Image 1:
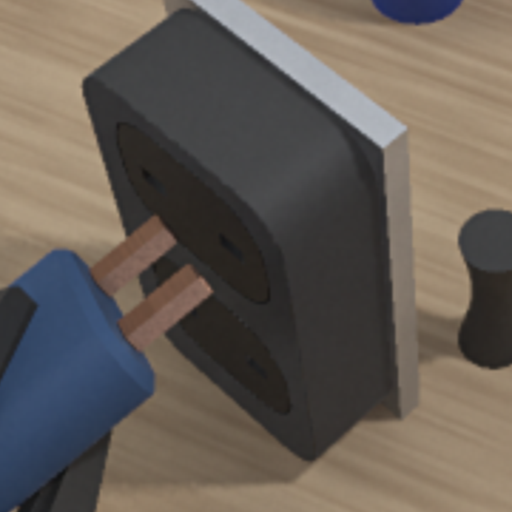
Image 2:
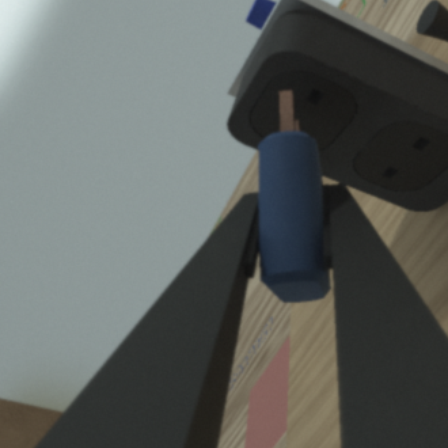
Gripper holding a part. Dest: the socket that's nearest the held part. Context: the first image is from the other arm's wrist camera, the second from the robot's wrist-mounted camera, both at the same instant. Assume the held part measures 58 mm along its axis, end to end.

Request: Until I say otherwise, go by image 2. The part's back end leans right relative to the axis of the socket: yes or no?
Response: yes
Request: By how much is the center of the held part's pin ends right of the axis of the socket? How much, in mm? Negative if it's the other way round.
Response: -4
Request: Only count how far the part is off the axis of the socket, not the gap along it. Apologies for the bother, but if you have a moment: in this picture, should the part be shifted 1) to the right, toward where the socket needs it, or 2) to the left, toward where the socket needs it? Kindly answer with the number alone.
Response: 1
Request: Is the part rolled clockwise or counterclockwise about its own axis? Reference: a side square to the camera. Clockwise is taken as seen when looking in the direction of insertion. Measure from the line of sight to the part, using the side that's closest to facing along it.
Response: counterclockwise
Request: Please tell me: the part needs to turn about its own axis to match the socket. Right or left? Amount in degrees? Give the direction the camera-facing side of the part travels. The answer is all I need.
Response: 30° right
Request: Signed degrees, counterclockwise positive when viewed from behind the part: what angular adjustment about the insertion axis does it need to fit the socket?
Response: -30
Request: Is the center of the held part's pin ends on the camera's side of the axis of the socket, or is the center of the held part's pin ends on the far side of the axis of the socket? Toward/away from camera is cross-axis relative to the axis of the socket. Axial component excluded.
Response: camera's side
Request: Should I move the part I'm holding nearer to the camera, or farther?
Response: I should move it farther.
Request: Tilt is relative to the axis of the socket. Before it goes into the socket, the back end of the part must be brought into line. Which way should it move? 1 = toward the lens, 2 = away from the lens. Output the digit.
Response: 1
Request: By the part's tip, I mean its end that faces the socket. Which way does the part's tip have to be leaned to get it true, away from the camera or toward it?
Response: Away
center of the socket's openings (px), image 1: (192, 214)
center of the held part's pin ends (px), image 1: (184, 250)
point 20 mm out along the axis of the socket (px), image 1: (111, 279)
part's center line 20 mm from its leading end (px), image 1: (99, 321)
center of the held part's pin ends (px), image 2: (290, 109)
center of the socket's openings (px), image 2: (301, 114)
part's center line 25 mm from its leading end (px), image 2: (293, 181)
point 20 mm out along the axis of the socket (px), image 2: (292, 158)
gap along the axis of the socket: 9 mm
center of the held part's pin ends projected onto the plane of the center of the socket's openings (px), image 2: (294, 90)
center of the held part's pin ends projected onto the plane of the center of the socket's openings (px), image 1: (221, 221)
